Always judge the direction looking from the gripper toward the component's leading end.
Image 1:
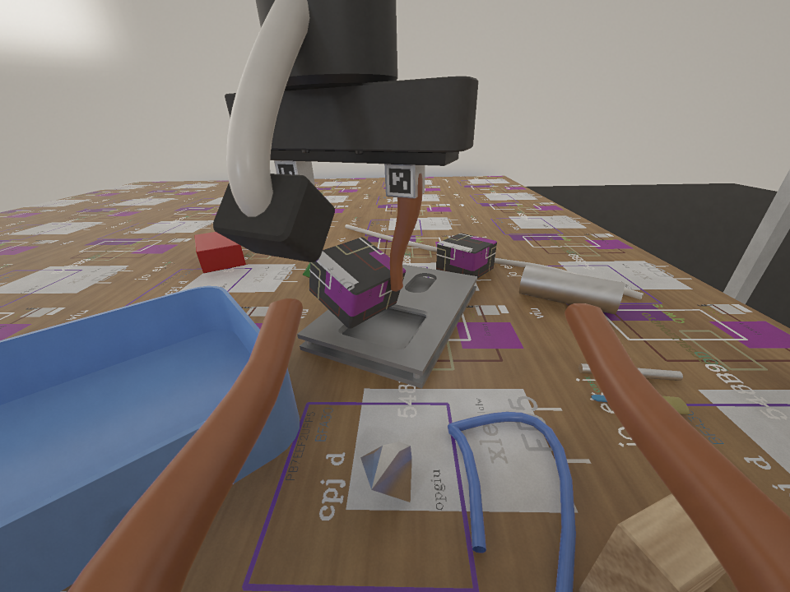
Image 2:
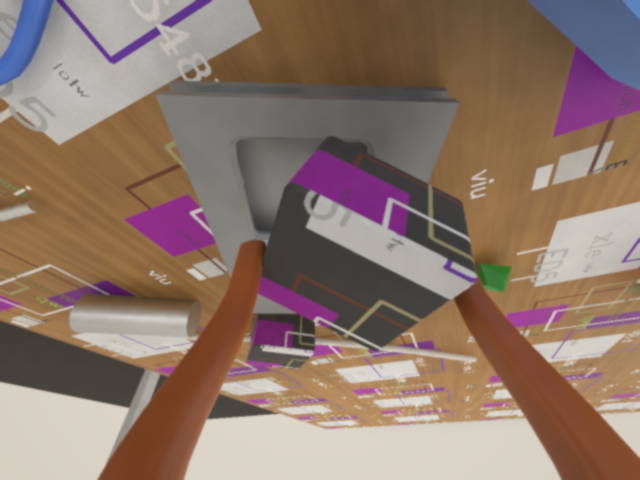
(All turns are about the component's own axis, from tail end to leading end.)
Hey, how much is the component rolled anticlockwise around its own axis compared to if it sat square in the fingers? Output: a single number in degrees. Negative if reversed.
-18.9
